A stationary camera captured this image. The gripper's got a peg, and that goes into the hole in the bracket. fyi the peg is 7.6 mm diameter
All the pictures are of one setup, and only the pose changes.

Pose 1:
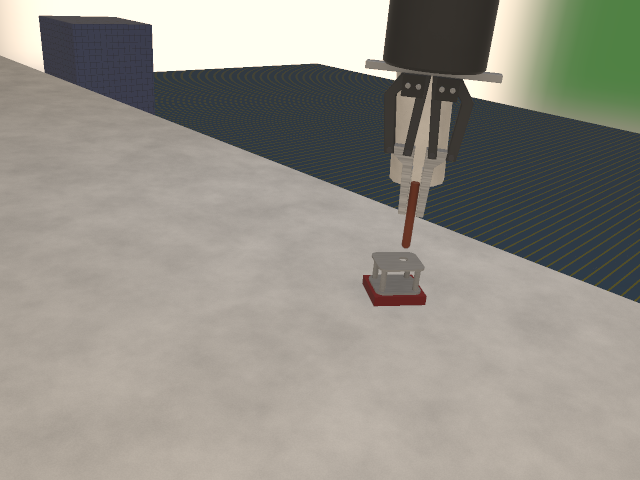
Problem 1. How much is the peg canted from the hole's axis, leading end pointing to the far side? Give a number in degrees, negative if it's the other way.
0
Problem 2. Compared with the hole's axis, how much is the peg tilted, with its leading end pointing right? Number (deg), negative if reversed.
0
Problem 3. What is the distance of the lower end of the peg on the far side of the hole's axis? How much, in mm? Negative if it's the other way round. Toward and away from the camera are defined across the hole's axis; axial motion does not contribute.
0.0

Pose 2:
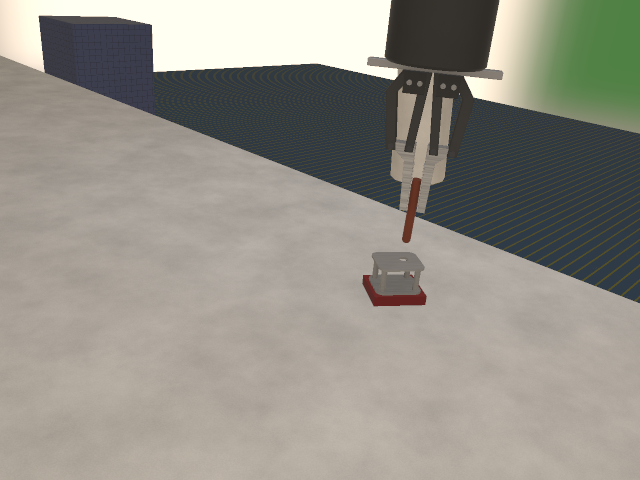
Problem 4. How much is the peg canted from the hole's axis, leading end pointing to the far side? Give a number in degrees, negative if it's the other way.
3
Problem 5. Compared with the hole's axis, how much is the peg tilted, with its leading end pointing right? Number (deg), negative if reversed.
-1
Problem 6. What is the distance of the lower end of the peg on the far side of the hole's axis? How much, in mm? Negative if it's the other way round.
8.5

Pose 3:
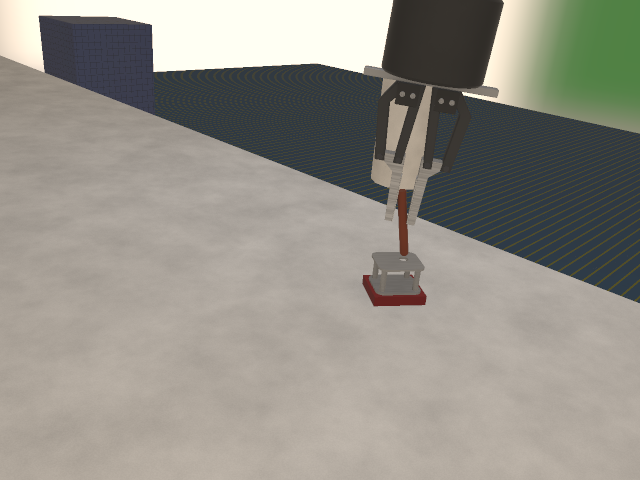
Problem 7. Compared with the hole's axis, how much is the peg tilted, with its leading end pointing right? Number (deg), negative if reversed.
10
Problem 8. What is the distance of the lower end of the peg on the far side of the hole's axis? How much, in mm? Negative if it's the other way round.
-0.1

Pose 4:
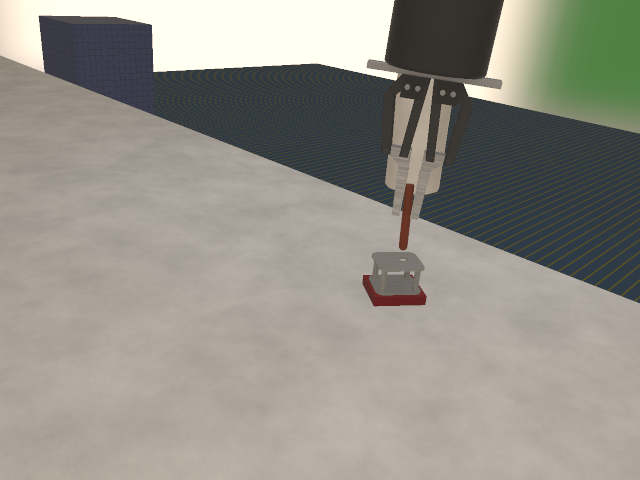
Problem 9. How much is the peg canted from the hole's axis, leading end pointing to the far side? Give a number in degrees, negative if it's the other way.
1
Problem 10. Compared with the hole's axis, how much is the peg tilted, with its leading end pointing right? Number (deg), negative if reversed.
2
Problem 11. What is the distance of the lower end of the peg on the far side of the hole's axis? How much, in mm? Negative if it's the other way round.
0.6

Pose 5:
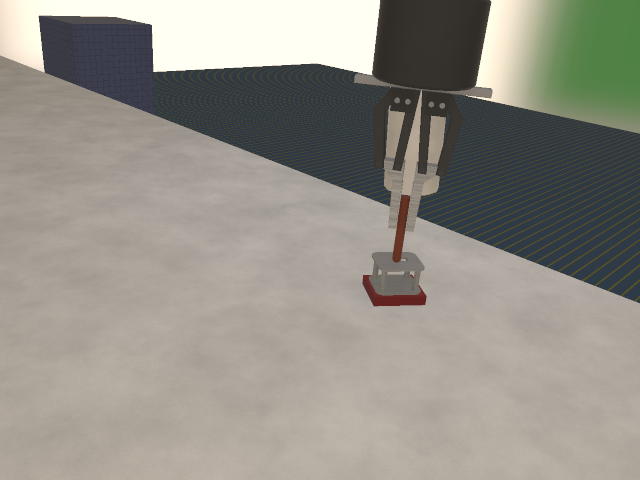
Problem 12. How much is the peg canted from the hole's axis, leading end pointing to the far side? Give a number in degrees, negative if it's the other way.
0
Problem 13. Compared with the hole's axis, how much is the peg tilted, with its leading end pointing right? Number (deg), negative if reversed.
0
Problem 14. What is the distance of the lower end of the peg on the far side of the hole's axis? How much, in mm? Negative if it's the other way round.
-9.0

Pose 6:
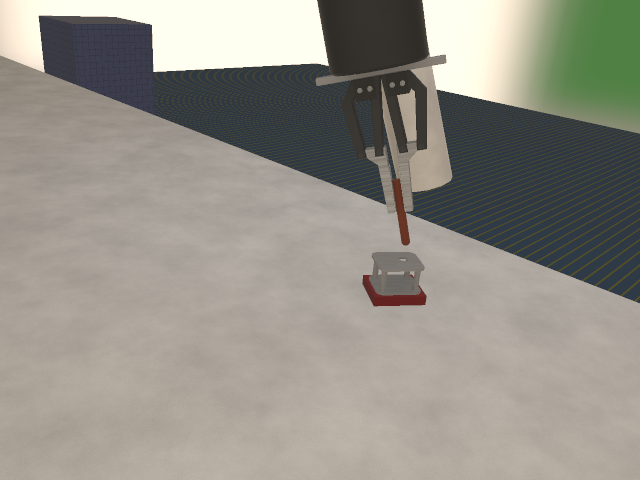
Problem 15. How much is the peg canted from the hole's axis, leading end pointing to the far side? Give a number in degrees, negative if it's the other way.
-1
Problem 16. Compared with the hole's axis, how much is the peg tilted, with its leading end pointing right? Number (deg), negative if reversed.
16
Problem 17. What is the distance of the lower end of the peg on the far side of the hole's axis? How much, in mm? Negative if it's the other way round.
5.0

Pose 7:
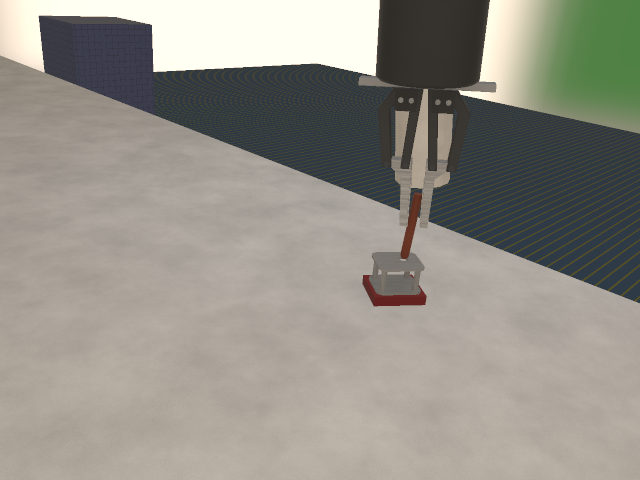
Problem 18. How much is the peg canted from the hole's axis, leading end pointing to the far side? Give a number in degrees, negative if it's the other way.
-1
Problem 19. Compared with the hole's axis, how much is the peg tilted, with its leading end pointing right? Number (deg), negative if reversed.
-4
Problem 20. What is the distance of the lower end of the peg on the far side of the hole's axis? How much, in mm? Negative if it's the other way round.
-1.6
